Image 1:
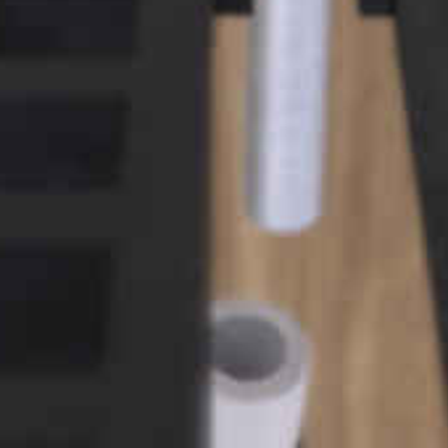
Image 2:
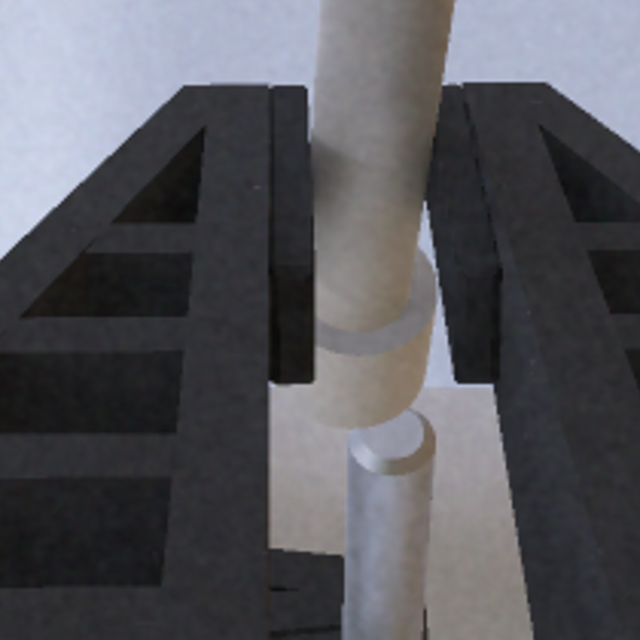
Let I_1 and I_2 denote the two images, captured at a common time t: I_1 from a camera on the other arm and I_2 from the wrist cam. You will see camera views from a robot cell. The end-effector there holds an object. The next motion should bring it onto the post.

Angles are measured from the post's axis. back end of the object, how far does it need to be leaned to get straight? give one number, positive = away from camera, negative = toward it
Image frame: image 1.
-2.2°
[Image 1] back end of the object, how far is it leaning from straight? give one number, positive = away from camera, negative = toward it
+2.2°
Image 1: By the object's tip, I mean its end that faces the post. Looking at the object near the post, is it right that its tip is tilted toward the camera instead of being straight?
Yes
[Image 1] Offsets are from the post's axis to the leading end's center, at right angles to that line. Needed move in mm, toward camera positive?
-3 mm
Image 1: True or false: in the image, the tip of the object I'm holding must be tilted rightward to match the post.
False
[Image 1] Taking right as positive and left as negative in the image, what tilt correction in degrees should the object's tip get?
-4.8°
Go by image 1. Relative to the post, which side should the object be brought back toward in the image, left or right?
Right
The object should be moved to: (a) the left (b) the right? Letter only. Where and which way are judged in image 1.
b
